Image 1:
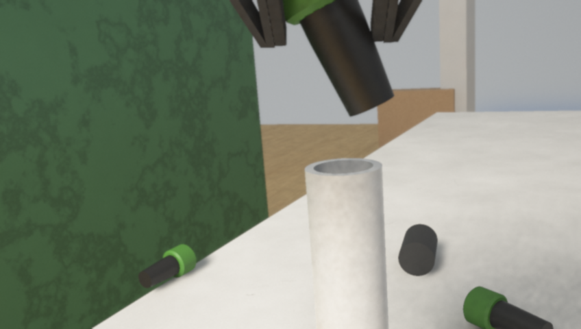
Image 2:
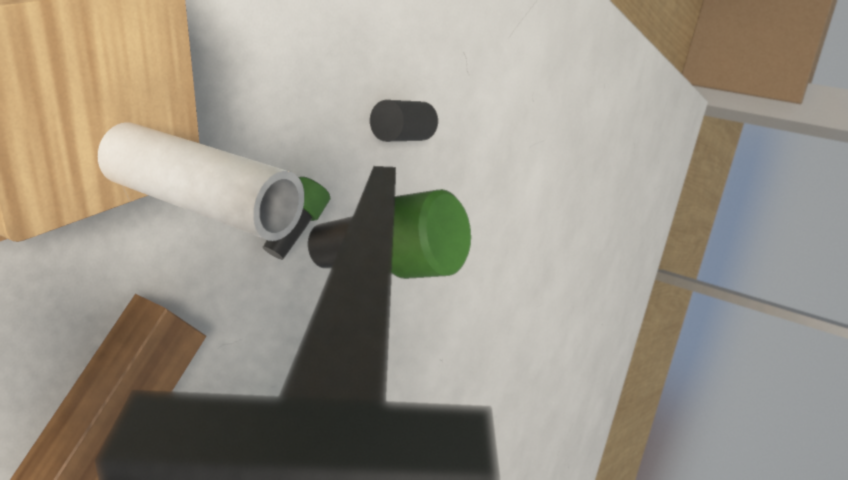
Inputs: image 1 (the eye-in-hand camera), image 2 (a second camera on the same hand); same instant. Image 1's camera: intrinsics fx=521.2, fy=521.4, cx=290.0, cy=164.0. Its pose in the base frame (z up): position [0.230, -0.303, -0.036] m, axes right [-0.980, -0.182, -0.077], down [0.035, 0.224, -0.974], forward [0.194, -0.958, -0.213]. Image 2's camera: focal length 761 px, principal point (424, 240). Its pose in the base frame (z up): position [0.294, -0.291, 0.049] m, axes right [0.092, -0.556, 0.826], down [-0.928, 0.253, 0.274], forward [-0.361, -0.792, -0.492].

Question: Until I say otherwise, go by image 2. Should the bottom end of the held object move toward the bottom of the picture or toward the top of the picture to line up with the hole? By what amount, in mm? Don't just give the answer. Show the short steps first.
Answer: Tip at (324, 245), hole at (279, 206)
Gap along the axis ≈ 11.6 mm
Pushed straight in, it lands at (283, 231)
Its miss has a component of 22.2 px toward the bottom of the picture
Scale that way ≈ 4.62 px/mm
Offset = 22.2 / 4.62 = 4.8 mm
Final answer: up, 4.8 mm
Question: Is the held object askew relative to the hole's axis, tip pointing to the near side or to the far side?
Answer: far side
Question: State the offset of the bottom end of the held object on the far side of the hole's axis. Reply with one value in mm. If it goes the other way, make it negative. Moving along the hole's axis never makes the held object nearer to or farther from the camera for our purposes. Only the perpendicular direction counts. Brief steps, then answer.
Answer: Image 2: tip at (324, 245), hole at (279, 206)
Image 1: tip at (371, 105), hole at (343, 166)
Let g be the gap along the axis, d the offset away from image 2's camera, and s the offset downward in image 2
s ≈ 4.8 mm
In image 2 it looks 11.4 mm out along the axis: 0.76 g + 0.65 d - 0.01 s = 11.4
In image 1 it looks 11.5 mm out along the axis: 0.97 g + 0.19 d - 0.12 s = 11.5
Solving: g = 11.7 mm, d = 4.0 mm
Final answer: 4.0
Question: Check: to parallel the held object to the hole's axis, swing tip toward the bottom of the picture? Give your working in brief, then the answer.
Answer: Tip at (324, 245)
30 mm back along its center line: (438, 233)
If it were straight, that would be at (443, 289)
The difference has a component of 50.8 px toward the top of the picture
At about 5.28 px/mm, that's 50.8 / 5.28 = 9.6 mm
Its tail end leans asin(9.6 / 30) = 19° that way, so its tip points toward the bottom of the picture
Final answer: no
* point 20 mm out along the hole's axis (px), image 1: (337, 65)
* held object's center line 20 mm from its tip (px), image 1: (328, 10)
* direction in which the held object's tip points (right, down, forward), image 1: [0.44, 0.89, 0.14]
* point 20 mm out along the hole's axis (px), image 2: (352, 231)
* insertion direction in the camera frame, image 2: [-0.83, -0.27, 0.49]
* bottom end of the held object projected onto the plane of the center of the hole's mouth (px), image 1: (374, 163)
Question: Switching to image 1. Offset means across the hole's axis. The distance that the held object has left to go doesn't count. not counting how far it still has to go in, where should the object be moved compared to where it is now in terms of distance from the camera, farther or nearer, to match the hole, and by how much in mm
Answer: nearer, 1.0 mm
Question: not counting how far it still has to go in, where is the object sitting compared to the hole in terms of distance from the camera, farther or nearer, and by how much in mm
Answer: farther, 1.0 mm
